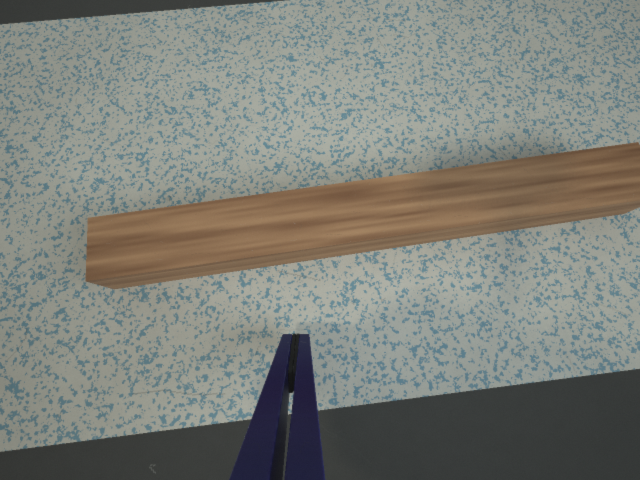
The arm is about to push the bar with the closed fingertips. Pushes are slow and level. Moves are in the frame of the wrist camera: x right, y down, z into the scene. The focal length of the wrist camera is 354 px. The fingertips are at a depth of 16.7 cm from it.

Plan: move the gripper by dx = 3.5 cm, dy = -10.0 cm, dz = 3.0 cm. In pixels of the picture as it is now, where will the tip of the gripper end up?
(363, 147)

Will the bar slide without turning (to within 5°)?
No
